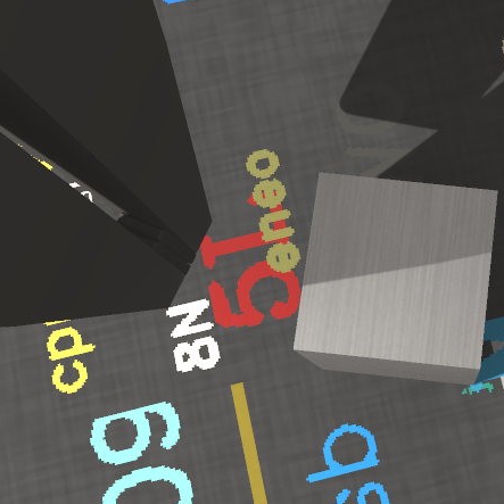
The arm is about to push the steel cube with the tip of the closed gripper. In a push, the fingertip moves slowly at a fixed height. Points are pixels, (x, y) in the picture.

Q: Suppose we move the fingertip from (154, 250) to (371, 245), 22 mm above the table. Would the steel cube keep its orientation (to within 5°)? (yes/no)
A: no
